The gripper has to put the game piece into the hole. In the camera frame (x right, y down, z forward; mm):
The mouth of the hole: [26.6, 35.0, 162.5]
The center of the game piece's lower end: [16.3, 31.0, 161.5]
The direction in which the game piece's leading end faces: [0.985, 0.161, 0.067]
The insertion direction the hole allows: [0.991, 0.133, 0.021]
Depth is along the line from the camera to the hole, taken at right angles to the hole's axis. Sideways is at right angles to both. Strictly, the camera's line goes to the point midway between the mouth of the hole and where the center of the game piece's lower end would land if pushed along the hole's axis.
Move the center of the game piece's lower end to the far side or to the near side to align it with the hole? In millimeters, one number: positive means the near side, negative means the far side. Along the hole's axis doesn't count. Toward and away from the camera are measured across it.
-1.3

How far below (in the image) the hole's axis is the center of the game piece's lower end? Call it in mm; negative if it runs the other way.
-2.4

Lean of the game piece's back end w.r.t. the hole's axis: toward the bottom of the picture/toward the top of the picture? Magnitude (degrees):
Up, 1 deg

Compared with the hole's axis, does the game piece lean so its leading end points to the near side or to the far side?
Far side
